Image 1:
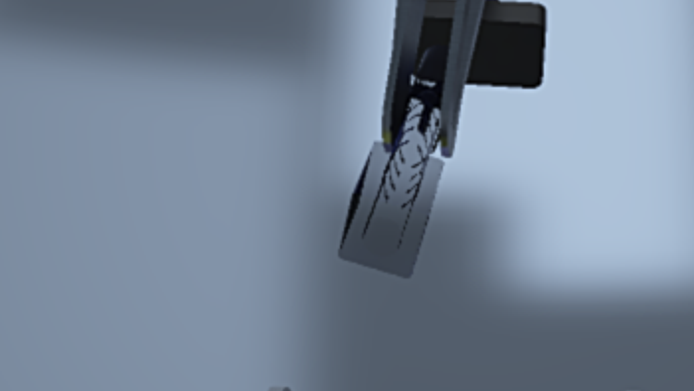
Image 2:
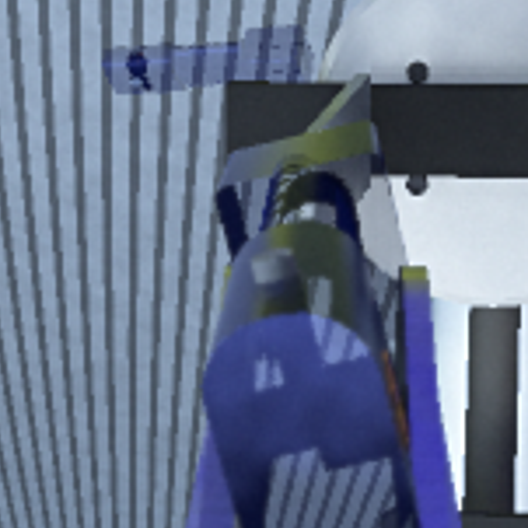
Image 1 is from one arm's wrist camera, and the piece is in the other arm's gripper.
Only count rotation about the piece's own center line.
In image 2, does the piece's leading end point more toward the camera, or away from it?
Away
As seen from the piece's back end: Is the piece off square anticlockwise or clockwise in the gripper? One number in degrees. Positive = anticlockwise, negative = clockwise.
15
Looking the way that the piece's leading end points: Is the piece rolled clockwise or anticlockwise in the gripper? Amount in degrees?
Anticlockwise, 15°
